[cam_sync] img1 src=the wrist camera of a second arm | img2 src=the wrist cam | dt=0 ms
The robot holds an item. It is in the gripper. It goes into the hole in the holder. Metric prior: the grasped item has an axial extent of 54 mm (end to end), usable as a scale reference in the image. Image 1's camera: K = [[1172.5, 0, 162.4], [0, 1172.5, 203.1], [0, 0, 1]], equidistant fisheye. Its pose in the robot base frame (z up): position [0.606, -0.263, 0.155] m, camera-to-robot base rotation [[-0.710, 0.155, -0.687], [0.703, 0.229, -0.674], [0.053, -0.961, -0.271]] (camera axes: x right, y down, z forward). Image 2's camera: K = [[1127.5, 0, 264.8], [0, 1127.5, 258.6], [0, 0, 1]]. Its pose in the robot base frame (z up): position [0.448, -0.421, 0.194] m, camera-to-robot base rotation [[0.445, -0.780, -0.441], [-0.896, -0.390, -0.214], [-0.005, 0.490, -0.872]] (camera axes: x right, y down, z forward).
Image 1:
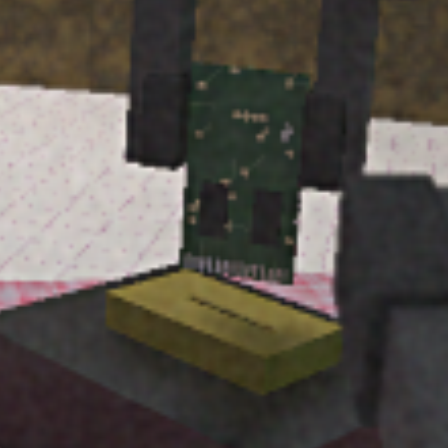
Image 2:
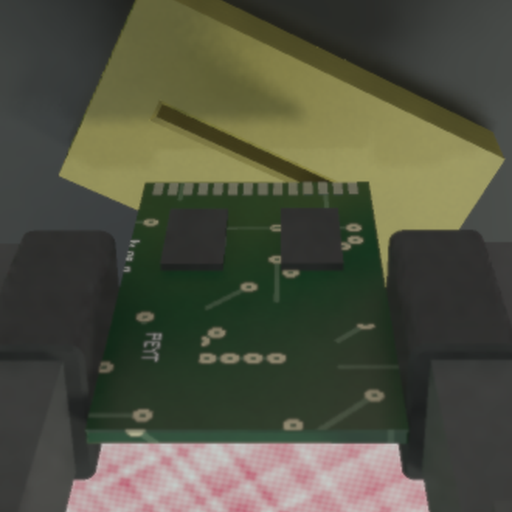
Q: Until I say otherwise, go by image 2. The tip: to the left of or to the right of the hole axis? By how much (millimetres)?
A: Right, 0.1 mm

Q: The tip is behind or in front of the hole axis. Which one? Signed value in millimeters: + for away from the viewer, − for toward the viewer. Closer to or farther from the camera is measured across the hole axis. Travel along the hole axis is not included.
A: -0.2

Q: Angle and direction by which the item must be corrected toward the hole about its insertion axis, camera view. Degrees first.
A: 27° clockwise

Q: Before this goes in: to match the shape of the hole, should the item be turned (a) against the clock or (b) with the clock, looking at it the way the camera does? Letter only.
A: b

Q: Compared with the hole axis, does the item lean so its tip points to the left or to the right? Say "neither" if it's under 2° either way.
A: neither
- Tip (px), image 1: (235, 276)
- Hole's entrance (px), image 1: (233, 313)
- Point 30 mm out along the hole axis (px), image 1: (241, 203)
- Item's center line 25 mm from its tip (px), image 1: (243, 182)
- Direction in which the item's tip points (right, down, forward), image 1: [-0.06, 0.96, 0.27]
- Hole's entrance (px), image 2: (257, 156)
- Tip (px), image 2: (257, 186)
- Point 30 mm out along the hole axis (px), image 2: (254, 259)
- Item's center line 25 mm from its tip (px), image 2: (253, 280)
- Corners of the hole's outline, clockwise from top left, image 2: (161, 105), (355, 194), (347, 205), (155, 118)
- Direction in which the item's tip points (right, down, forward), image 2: [0.01, -0.49, 0.87]
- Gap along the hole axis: 10.4 mm
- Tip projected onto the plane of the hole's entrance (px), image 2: (257, 155)
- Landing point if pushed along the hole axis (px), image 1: (232, 313)
